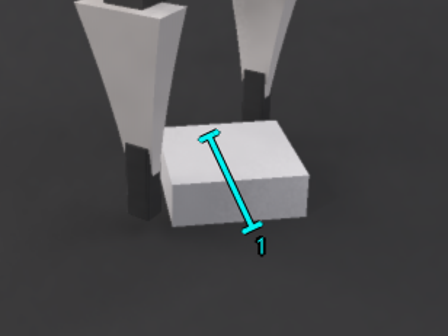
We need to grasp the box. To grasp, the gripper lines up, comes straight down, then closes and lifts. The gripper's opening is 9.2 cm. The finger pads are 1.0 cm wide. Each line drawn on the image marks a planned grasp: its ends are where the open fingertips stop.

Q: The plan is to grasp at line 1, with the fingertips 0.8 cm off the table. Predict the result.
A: It's held firmly, and lifts cleanly.
